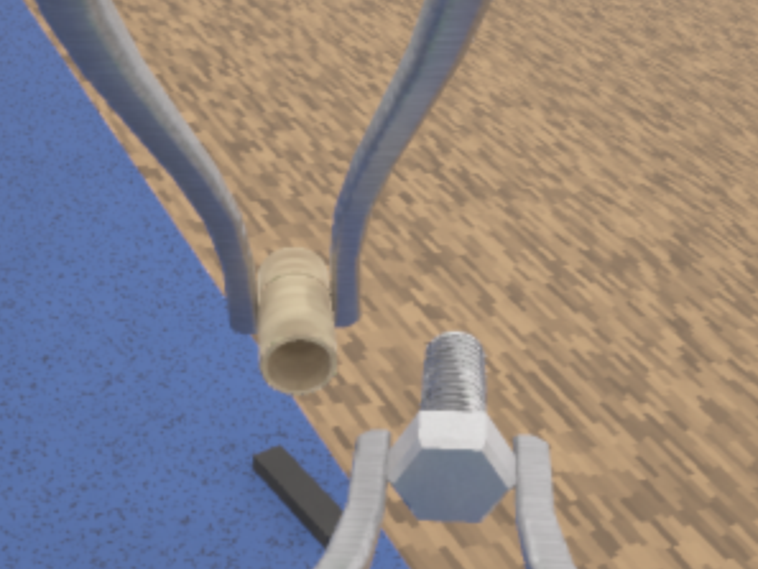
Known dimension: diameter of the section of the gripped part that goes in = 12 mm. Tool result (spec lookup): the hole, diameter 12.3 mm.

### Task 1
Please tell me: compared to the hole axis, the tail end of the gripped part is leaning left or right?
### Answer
Left

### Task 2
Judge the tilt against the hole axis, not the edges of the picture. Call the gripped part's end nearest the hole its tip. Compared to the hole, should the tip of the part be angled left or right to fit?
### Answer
Left.

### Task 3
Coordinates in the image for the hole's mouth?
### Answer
(299, 365)

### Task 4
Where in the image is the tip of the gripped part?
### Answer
(454, 355)

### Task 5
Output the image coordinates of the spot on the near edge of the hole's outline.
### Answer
(293, 340)

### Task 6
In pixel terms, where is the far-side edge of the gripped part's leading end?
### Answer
(457, 378)

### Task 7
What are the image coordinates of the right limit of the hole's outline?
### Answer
(330, 360)

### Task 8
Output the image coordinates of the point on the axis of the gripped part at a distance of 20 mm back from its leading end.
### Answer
(452, 423)

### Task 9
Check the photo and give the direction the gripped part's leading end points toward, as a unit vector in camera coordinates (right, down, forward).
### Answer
[0.05, -0.54, 0.84]

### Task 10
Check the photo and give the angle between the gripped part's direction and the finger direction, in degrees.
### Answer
0

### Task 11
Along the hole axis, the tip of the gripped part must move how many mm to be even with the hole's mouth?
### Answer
1 mm

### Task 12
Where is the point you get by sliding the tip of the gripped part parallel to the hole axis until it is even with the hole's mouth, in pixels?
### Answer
(453, 351)

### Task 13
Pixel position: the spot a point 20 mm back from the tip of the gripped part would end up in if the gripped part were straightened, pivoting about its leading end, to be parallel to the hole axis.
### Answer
(474, 422)

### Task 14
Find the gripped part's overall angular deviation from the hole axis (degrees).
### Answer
11
